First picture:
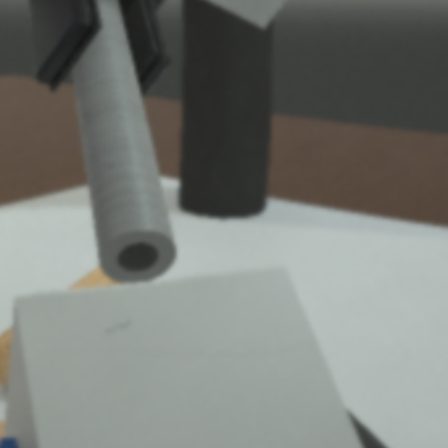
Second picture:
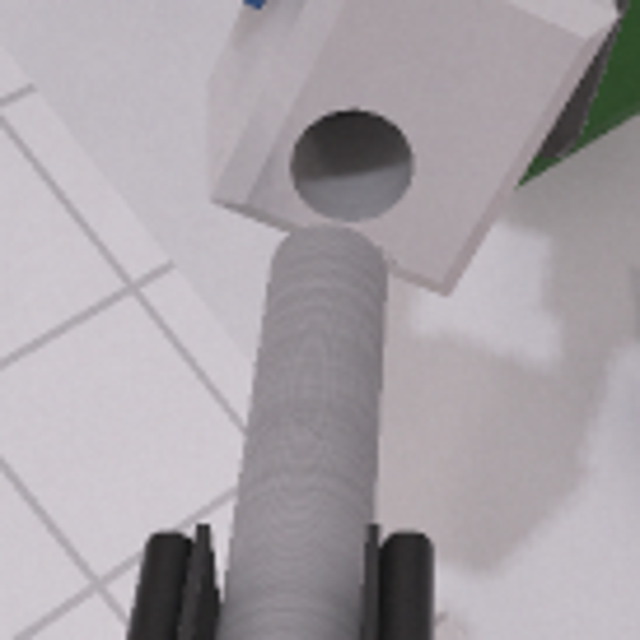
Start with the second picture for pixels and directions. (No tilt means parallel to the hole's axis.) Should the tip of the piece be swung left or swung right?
It should be swung left.
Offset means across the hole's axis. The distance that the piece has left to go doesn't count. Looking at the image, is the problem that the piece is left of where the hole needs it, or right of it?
It's left of it.
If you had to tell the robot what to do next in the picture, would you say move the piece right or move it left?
I'd say move it right.
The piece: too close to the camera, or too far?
Too close
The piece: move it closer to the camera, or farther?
Farther
